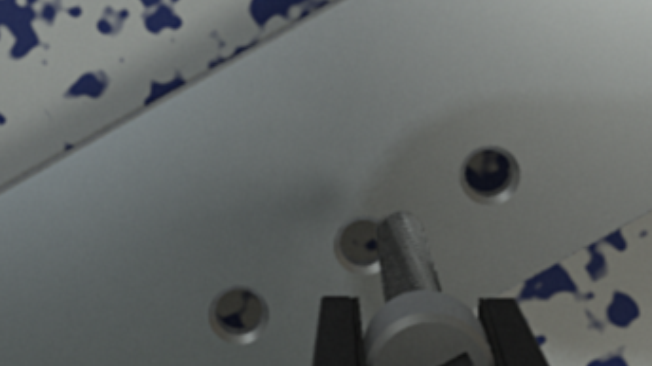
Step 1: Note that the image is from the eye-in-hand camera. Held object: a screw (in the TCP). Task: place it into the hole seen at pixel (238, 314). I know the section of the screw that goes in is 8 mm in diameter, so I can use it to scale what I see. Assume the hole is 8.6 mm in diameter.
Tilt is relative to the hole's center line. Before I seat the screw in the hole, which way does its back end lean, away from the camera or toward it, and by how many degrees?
Toward the camera, by 2 degrees.

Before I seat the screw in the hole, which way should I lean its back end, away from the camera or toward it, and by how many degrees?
Away from the camera, by 2 degrees.

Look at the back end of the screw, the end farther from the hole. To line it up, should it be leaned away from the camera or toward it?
Away

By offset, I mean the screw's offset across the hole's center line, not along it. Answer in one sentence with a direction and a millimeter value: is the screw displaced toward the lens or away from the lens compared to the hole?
It is displaced 22 mm toward the lens.

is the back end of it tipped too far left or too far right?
left

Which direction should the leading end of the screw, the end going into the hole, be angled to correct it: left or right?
left

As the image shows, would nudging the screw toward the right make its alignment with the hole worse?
Yes

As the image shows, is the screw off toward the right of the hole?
Yes
